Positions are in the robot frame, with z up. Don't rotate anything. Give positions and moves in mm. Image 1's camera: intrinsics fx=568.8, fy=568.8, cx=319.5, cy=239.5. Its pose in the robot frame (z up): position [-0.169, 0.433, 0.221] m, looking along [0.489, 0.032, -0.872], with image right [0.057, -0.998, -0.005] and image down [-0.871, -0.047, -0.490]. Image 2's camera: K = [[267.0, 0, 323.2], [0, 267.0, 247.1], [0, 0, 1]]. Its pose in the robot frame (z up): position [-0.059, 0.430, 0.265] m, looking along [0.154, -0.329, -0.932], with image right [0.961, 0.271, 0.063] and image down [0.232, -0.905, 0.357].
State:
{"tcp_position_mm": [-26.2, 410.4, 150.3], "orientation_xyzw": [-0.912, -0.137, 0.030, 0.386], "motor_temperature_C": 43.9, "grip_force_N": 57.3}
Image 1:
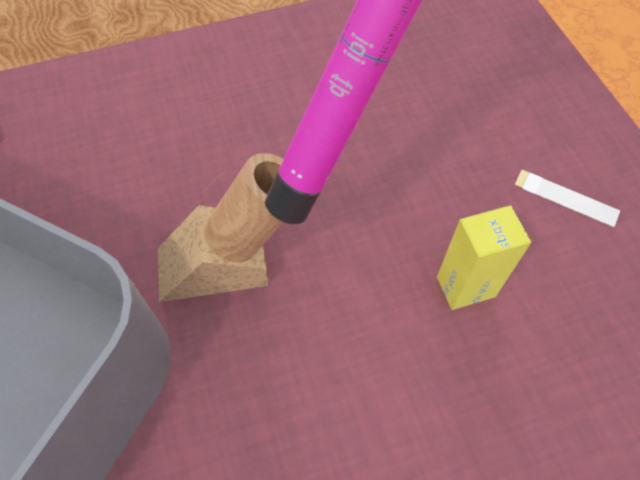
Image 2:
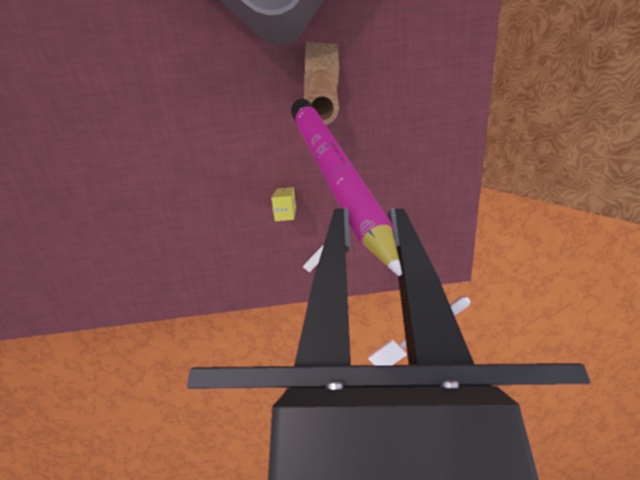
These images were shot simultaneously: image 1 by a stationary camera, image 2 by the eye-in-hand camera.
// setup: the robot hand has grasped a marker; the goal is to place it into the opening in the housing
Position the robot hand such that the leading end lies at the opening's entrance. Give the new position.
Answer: [-12.6, 415.2, 148.7]
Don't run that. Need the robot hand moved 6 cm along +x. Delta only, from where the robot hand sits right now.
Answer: [60.0, 0.0, 0.0]
